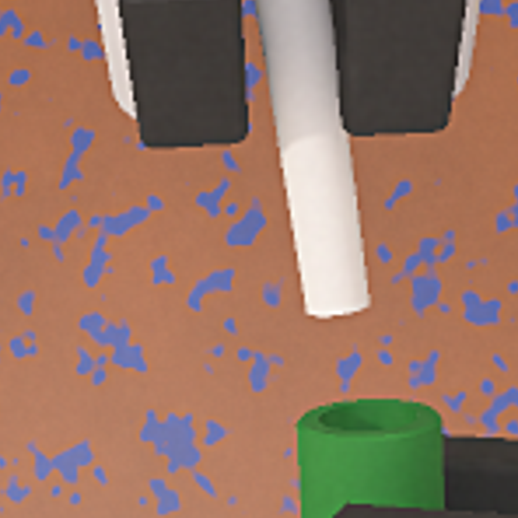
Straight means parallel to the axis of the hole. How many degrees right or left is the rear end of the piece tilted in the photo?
5° left.

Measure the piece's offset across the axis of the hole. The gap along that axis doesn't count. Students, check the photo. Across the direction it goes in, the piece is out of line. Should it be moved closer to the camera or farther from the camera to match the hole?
Farther

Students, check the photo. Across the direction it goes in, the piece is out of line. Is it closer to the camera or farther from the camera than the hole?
Closer

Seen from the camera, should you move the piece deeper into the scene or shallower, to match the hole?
Deeper

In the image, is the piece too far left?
Yes
